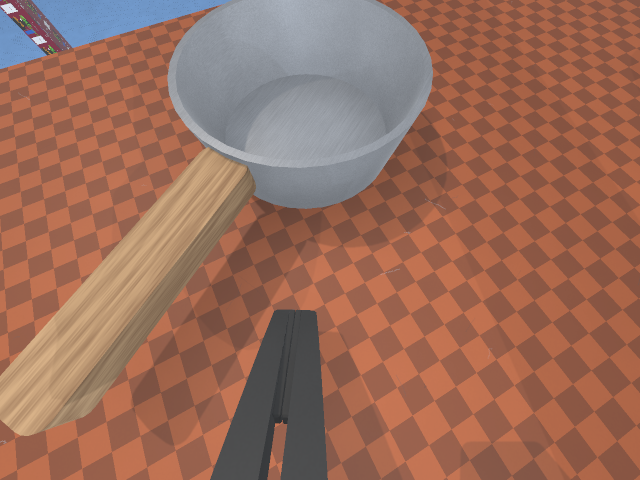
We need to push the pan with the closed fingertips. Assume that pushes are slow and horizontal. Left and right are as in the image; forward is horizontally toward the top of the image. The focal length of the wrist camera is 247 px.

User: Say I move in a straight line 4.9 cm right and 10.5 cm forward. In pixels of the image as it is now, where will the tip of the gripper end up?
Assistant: [390, 114]

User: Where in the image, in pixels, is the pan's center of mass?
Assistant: [297, 121]

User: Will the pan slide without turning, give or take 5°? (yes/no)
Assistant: no
